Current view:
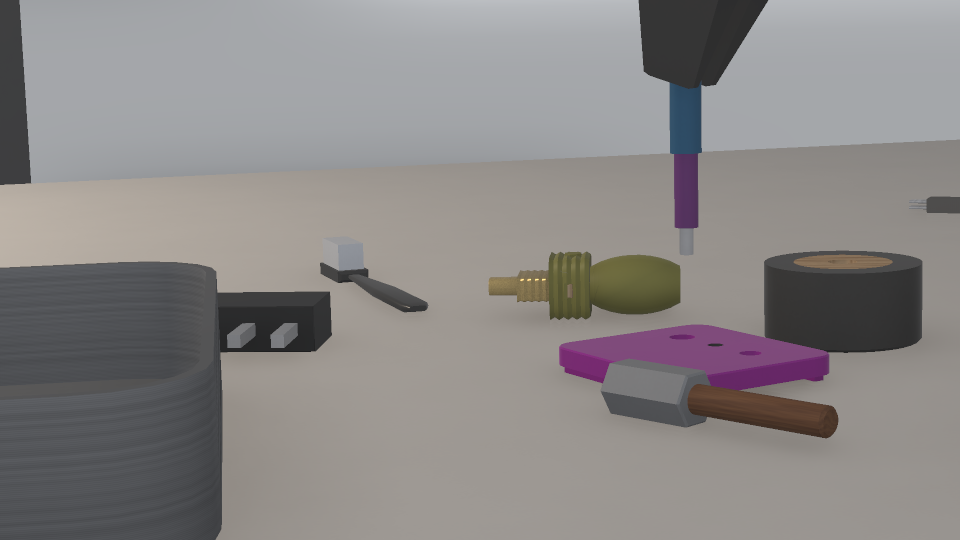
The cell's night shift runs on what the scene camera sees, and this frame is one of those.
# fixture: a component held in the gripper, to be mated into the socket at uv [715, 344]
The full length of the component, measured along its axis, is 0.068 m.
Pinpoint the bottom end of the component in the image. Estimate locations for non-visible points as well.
(686,254)

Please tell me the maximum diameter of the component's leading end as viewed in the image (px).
14

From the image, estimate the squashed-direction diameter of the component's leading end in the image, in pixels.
2

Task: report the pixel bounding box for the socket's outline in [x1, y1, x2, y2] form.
[707, 343, 723, 346]

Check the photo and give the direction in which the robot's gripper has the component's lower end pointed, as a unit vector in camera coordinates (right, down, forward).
[0.03, 0.99, 0.15]

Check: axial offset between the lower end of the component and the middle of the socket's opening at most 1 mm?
No

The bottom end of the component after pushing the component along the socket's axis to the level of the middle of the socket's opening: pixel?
(687,342)

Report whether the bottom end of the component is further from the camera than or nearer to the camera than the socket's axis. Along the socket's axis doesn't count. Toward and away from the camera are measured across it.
Further

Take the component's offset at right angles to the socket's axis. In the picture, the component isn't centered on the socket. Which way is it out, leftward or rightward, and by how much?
Leftward, 7 mm

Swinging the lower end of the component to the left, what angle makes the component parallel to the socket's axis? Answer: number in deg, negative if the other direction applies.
0

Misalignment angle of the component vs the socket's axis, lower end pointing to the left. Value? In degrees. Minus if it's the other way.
0

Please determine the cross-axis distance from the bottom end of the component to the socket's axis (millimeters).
8
